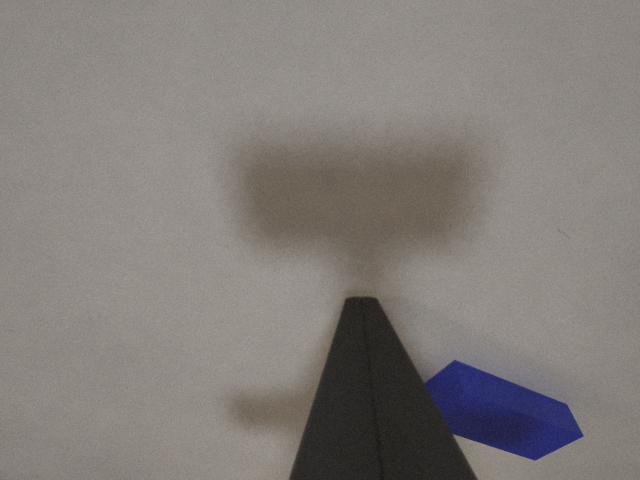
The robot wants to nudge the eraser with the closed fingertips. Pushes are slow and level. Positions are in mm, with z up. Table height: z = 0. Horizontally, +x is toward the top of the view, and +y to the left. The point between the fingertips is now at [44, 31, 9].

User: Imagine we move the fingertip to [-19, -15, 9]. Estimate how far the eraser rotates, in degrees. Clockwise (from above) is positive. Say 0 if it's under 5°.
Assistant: -12

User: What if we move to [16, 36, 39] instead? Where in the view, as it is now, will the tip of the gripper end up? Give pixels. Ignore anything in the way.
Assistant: [343, 456]
